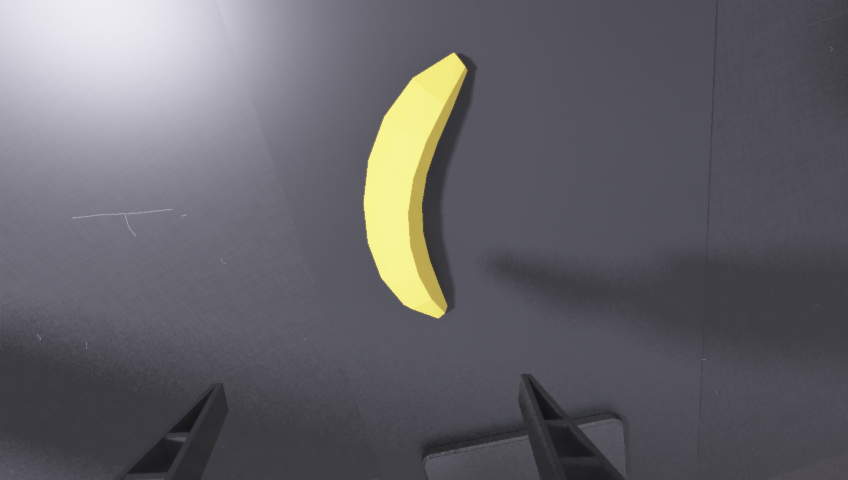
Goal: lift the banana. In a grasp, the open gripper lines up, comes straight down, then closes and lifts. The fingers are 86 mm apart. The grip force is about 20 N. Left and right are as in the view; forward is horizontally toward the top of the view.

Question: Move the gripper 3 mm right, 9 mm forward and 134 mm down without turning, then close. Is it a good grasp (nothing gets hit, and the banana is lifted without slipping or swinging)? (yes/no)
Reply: yes

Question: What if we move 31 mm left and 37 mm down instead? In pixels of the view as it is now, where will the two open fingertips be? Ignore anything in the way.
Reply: (172, 325) and (412, 319)

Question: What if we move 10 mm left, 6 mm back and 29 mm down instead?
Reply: (226, 352) and (472, 345)

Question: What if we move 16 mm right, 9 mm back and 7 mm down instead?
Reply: (291, 401) and (563, 392)

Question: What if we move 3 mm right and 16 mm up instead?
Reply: (216, 439) and (542, 427)

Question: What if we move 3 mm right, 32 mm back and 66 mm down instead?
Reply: (295, 347) and (488, 341)

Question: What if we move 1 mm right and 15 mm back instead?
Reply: (238, 434) and (519, 425)
